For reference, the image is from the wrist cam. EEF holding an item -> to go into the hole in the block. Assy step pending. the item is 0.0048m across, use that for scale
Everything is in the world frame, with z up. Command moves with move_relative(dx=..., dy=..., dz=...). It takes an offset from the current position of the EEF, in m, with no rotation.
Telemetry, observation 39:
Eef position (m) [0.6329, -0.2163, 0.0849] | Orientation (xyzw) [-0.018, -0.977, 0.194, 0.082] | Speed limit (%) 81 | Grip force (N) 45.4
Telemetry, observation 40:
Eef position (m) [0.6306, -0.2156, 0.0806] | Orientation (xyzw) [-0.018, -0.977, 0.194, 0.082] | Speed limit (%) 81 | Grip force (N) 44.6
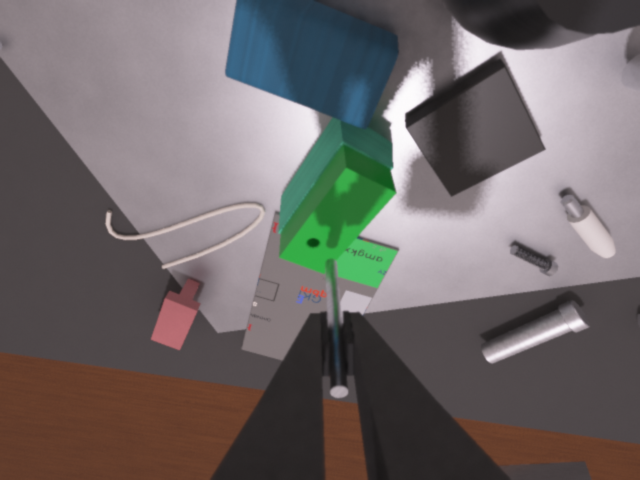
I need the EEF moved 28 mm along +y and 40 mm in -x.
move_relative(dx=-0.0400, dy=0.0280, dz=0.0000)
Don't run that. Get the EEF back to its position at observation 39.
move_relative(dx=0.0023, dy=-0.0007, dz=0.0043)
